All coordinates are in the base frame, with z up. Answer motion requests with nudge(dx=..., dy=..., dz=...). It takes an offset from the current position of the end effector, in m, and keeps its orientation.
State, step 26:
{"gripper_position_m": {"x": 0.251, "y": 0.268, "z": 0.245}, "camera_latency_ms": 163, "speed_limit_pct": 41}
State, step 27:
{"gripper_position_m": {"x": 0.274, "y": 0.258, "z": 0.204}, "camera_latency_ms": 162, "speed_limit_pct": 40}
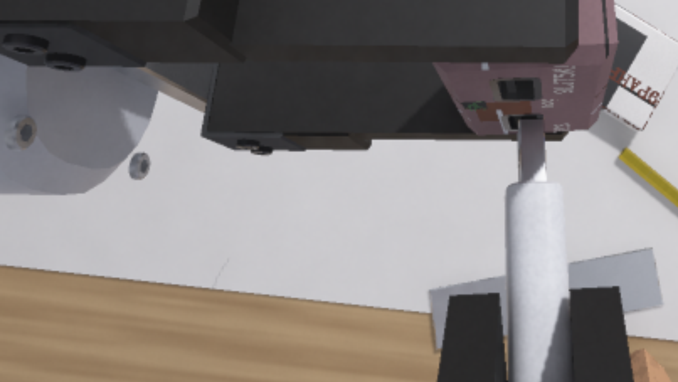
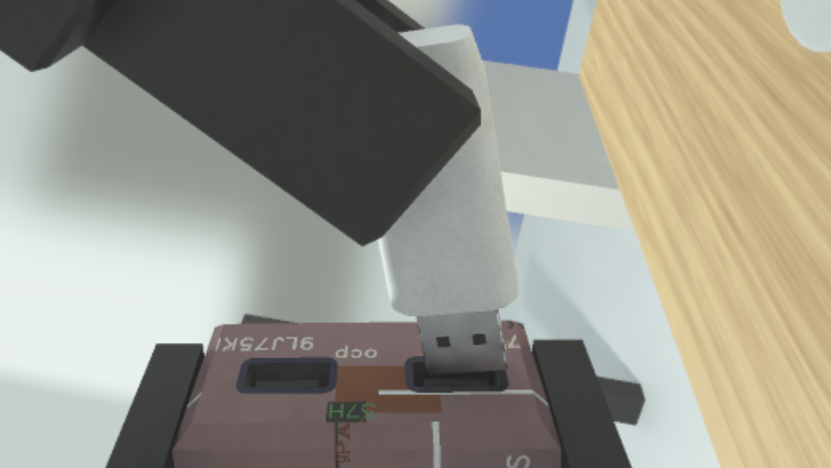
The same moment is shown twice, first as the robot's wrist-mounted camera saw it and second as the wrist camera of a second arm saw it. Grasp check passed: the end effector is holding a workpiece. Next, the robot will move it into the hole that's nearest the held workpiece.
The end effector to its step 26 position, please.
nudge(dx=-0.023, dy=0.010, dz=0.041)
